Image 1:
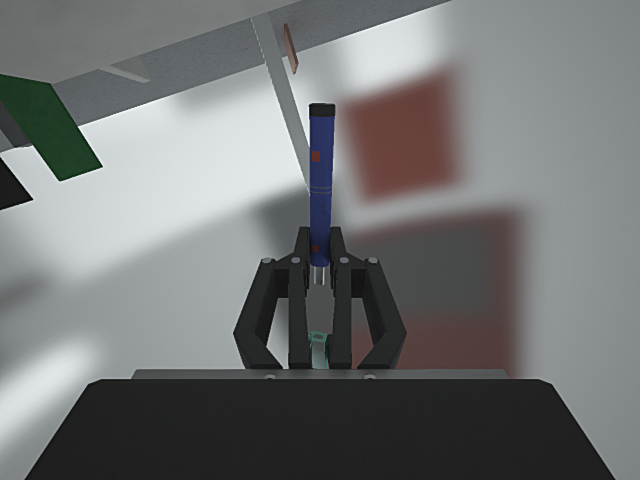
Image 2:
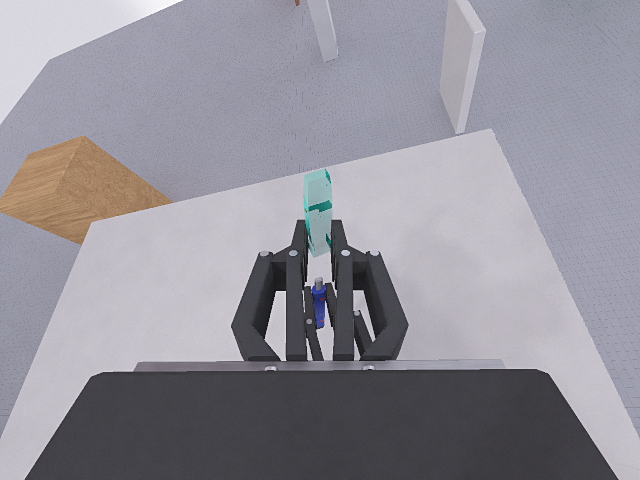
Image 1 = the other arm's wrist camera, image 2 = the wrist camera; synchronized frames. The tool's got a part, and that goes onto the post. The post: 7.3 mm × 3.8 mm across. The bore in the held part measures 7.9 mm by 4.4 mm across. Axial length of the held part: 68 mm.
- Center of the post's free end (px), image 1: (319, 283)
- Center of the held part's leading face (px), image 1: (318, 336)
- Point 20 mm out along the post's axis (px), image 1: (319, 304)
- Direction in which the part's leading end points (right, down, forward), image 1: [-0.01, -0.88, -0.47]
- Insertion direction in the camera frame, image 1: [0.01, -0.85, -0.52]
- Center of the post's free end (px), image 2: (318, 279)
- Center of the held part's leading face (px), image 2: (319, 248)
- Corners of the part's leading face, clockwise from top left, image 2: (307, 246), (325, 239), (331, 250), (313, 258)
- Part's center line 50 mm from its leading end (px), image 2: (317, 200)
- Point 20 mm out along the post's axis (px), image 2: (318, 267)
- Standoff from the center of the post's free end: 50.4 mm
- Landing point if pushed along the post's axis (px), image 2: (319, 283)
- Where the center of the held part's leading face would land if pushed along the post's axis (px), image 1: (318, 287)
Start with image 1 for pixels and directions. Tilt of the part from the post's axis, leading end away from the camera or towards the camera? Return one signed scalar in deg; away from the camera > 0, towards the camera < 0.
+3
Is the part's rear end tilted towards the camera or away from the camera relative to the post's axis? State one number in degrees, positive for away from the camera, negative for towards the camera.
-3
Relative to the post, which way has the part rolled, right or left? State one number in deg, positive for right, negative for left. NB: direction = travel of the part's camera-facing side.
-8
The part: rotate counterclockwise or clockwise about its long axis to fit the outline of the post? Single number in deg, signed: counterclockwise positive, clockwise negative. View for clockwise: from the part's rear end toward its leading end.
-8
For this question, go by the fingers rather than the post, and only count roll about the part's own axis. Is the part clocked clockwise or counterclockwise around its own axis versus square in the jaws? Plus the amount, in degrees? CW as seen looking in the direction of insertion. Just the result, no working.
Counterclockwise, 24 degrees
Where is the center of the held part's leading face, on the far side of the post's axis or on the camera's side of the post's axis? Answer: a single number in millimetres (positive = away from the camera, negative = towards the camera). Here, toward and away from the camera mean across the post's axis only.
-3.9
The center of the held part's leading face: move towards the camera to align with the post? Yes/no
No
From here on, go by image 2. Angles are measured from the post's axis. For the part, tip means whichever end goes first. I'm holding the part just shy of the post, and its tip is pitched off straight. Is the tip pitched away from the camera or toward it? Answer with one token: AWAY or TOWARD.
AWAY
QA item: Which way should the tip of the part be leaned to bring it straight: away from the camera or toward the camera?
The tip should be leaned 4° toward the camera.
